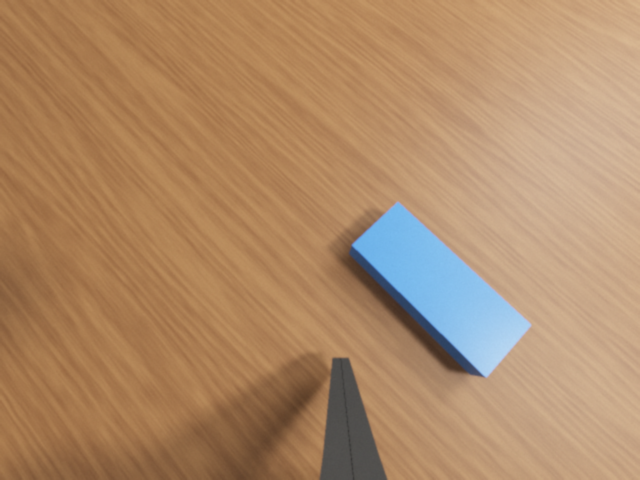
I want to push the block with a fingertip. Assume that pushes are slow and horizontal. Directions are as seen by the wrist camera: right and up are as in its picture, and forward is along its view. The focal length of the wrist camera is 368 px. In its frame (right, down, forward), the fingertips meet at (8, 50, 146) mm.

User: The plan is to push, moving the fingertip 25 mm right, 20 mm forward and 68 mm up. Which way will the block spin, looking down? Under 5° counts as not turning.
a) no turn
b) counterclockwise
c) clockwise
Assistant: c

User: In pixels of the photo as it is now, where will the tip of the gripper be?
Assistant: (393, 200)

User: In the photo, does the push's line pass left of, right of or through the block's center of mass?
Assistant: Left of it

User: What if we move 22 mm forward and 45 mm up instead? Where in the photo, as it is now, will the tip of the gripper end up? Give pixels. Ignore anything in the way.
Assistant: (337, 250)

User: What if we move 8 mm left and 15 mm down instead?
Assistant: (318, 405)

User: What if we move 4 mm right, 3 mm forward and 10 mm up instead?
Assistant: (349, 339)

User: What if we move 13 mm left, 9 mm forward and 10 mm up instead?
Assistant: (308, 334)
